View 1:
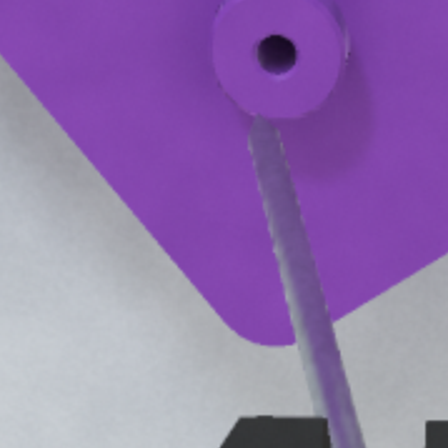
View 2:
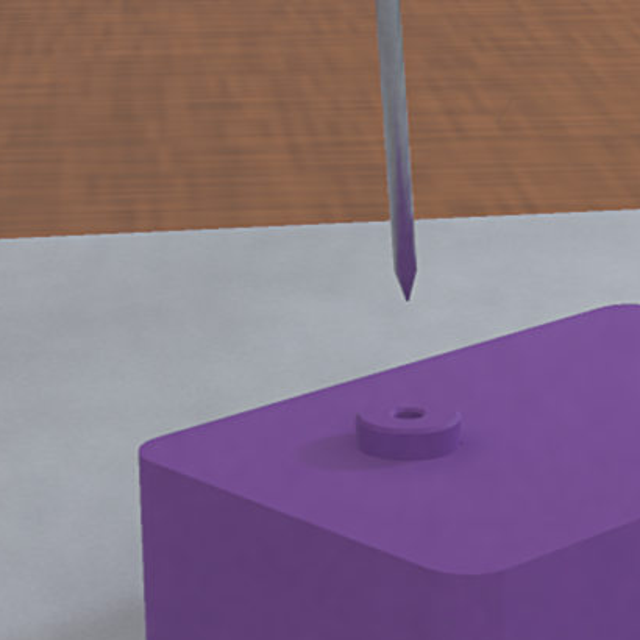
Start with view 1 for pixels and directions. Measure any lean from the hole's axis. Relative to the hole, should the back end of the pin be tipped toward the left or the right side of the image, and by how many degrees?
Toward the left side, 15 degrees
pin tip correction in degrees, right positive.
15
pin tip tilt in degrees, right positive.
-15
